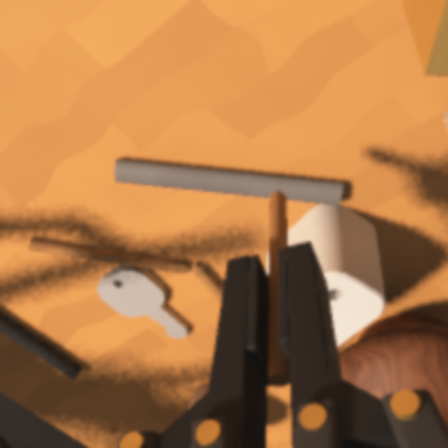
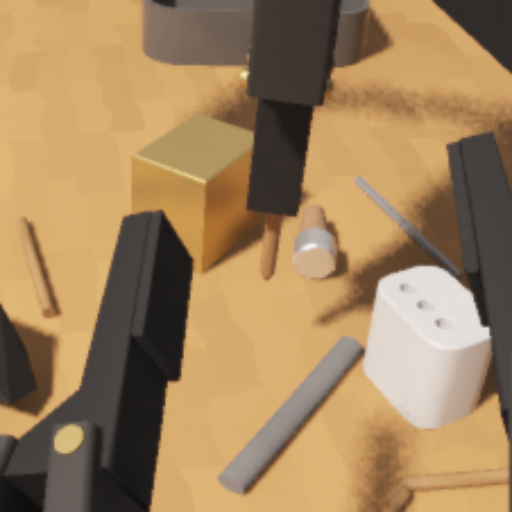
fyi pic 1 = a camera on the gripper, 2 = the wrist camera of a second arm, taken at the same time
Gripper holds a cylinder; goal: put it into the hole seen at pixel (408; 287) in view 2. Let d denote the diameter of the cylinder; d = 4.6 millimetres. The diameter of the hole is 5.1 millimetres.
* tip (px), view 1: [278, 192]
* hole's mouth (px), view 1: [335, 295]
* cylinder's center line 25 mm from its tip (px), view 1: [278, 259]
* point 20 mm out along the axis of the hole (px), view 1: [338, 348]
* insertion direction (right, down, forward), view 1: [0.09, -0.65, 0.75]
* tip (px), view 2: [266, 279]
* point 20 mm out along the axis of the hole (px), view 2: [419, 232]
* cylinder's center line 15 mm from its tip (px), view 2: [271, 237]
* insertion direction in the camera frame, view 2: [-0.05, 0.87, 0.48]
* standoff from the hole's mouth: 0.2 mm
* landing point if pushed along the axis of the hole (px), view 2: [266, 280]
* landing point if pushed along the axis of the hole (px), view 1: [278, 191]

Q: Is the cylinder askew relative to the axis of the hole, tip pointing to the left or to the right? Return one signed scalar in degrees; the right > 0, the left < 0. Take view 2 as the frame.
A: -2

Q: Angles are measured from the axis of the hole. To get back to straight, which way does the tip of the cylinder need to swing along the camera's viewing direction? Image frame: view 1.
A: Away from the camera

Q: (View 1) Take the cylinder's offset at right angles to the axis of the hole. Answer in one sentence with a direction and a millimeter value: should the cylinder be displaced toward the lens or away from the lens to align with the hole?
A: It should be displaced 39.7 mm away from the lens.
